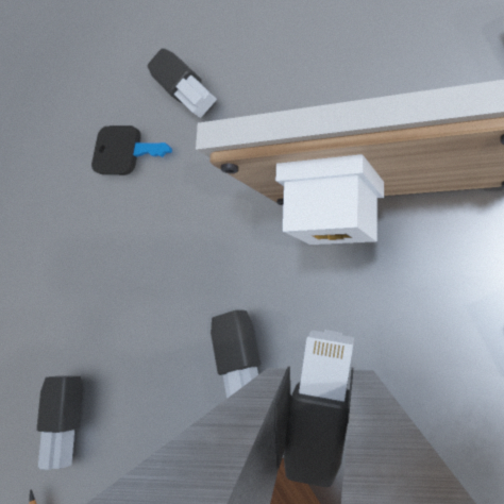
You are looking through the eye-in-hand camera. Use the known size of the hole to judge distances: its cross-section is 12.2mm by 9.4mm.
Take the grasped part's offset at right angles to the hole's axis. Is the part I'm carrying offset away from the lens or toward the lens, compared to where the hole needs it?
It's offset toward the lens.
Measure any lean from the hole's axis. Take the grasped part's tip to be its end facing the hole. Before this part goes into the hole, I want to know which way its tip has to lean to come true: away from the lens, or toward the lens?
Away from the lens
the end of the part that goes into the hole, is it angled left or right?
right
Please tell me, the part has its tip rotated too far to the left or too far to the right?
Too far to the right.
